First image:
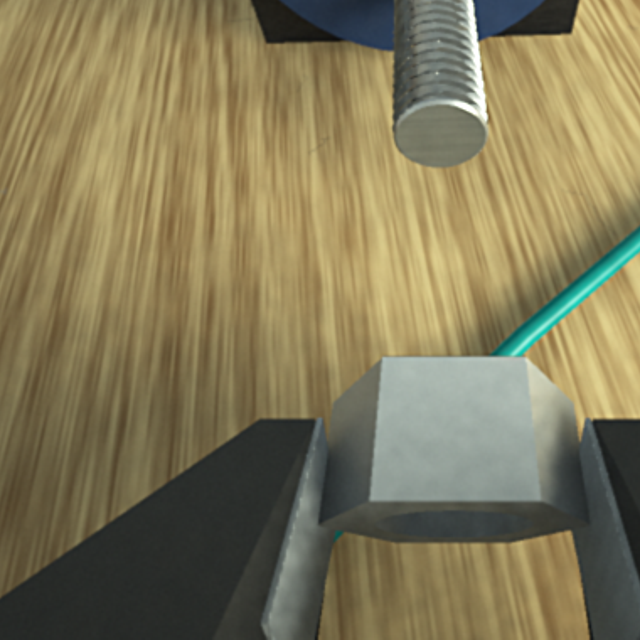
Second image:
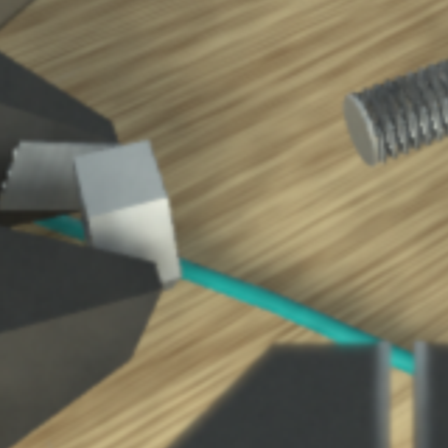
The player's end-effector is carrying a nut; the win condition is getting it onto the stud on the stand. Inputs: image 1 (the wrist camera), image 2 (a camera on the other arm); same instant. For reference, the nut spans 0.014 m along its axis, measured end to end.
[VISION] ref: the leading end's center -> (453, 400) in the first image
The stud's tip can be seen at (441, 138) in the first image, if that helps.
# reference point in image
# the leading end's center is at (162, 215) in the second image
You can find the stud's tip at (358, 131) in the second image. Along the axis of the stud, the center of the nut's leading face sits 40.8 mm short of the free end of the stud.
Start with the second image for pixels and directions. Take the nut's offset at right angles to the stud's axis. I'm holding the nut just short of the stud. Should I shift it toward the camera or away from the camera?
I should shift it toward the camera.
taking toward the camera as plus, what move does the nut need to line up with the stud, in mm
+2.4 mm
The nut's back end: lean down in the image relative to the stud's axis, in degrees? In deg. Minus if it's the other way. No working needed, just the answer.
-6
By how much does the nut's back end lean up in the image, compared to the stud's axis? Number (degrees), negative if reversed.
6
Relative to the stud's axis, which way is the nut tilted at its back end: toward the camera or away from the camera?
Toward
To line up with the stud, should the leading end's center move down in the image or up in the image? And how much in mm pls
Up, 1.8 mm
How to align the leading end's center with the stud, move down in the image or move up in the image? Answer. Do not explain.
Up
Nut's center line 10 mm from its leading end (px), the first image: (453, 488)
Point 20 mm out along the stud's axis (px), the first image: (446, 244)
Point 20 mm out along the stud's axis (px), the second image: (264, 166)
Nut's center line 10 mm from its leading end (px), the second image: (107, 229)
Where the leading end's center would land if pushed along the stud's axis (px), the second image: (358, 140)
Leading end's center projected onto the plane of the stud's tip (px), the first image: (440, 151)
